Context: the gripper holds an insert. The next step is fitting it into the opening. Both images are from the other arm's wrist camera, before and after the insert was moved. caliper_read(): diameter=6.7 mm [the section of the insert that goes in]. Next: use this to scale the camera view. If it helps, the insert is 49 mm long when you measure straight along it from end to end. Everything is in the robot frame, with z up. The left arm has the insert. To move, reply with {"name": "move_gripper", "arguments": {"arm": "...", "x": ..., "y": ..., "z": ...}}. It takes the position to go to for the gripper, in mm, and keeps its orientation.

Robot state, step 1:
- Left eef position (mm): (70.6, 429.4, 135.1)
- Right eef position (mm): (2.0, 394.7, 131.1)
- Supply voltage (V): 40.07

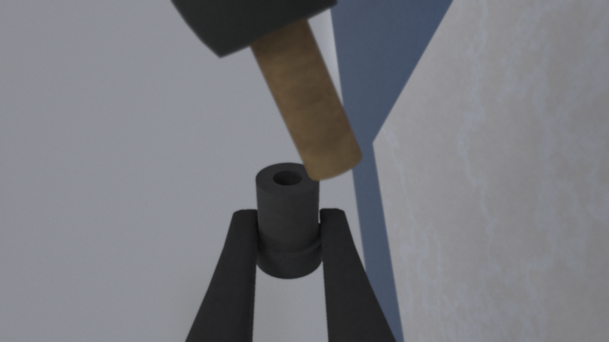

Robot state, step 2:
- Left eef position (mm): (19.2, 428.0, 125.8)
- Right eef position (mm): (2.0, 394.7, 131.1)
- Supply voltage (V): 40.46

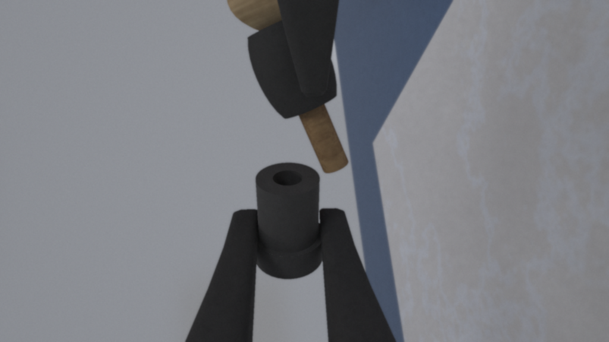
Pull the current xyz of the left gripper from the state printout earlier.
(19.2, 428.0, 125.8)
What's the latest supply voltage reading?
40.46 V
